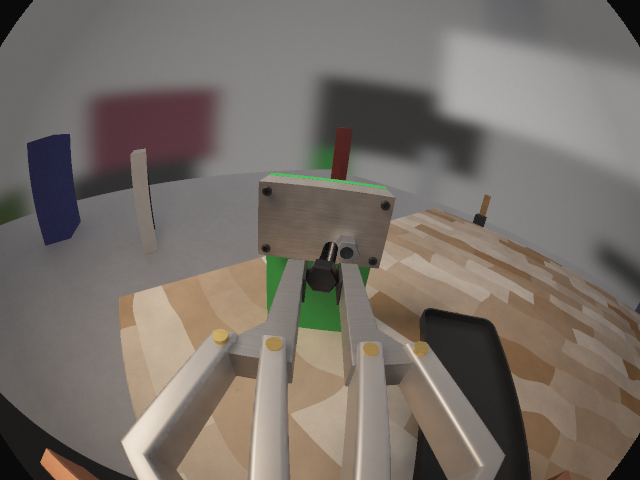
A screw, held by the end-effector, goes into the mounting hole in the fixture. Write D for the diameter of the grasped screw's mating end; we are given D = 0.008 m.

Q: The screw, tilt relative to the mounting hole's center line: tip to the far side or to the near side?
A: Far side
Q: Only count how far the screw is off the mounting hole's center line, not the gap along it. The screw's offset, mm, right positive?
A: -8.7 mm
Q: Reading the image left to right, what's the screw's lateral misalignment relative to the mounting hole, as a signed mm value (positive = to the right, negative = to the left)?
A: -8.7 mm
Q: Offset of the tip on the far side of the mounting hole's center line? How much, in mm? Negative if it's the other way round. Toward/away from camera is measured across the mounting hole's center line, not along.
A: -9.7
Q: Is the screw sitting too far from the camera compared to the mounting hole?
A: No
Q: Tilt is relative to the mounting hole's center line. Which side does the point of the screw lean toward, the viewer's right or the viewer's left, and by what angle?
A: The viewer's right, 6°
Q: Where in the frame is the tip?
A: [330, 248]
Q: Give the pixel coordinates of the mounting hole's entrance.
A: [346, 253]
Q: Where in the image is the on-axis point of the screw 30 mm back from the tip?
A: [322, 277]
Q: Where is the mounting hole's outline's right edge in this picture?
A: [353, 252]
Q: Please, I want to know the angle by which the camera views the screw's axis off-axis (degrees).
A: 25 degrees
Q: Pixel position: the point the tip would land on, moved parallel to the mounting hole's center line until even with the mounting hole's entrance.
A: [331, 239]
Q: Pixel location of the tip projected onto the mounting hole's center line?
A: [347, 262]
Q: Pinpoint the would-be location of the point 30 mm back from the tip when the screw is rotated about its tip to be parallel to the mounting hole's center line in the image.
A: [330, 280]
